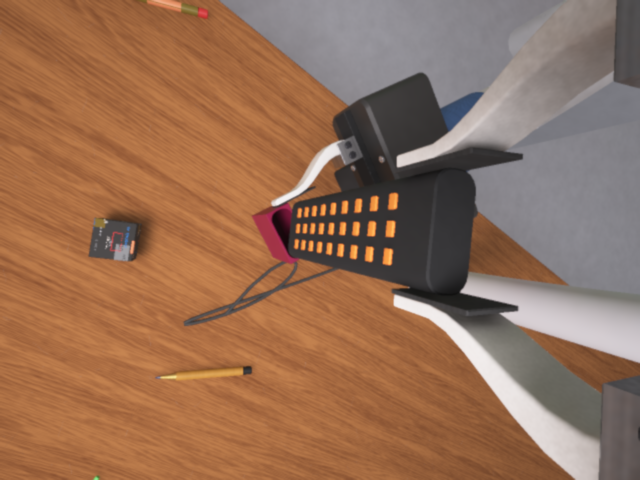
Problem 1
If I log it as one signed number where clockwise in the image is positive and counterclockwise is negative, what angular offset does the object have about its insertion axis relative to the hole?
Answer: 34°

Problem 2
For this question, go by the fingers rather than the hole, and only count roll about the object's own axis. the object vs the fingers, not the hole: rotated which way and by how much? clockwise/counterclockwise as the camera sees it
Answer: clockwise, 5°

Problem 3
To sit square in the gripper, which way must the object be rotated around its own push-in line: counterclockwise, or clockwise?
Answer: It must be rotated counterclockwise, by 5 degrees.

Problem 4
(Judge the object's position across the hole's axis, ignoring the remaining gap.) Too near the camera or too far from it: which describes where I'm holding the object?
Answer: Too near the camera.

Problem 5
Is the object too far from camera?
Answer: No

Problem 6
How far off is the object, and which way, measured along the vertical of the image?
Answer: 3 mm toward the top

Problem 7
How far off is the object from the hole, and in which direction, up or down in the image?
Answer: 3 mm up
